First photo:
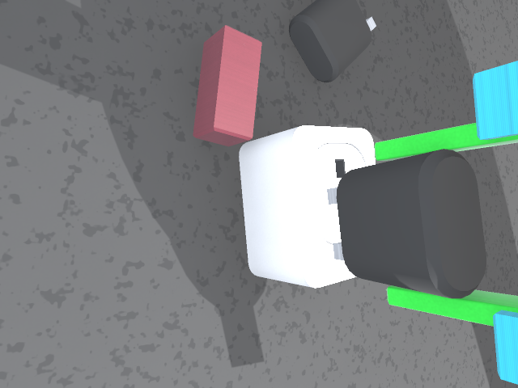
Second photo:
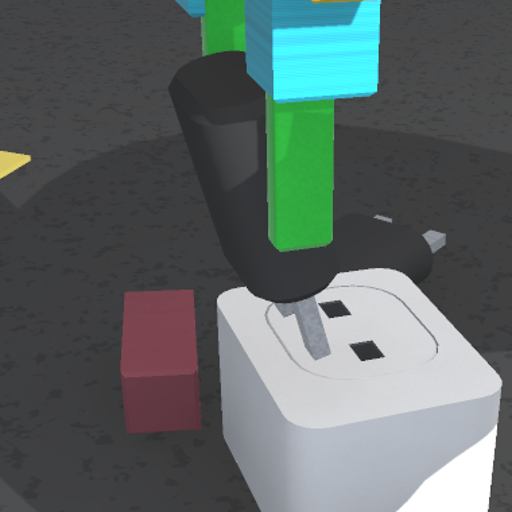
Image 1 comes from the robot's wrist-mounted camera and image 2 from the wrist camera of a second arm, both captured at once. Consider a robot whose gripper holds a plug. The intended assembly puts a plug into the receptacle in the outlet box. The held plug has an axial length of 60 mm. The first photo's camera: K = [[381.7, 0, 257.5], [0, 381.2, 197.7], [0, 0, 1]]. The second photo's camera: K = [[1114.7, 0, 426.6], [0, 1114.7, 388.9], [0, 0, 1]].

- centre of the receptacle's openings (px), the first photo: (342, 193)
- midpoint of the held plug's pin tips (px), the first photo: (334, 223)
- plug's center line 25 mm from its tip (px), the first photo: (373, 223)
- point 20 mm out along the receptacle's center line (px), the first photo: (380, 190)
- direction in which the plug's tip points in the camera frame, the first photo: [-0.35, 0.06, 0.93]
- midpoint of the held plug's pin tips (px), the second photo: (302, 330)
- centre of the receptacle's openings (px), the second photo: (350, 329)
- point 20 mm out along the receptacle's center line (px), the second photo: (352, 254)
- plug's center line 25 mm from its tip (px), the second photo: (273, 234)
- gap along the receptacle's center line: 0.88 cm
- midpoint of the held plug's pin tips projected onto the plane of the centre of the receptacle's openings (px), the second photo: (302, 363)
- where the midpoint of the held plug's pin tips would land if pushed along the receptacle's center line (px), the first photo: (318, 223)
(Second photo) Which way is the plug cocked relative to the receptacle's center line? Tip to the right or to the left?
right
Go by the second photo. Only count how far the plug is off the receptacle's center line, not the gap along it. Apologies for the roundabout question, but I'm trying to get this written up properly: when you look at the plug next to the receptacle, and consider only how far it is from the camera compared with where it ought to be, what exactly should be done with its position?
Move it farther from the camera
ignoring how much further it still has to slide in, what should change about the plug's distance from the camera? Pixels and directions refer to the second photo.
make it farther
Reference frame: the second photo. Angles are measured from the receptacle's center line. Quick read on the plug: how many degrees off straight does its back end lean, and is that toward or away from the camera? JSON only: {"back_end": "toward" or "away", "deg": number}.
{"back_end": "toward", "deg": 3}
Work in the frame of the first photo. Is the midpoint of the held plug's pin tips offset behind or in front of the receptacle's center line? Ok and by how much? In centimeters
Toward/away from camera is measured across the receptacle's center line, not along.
1.55 cm in front
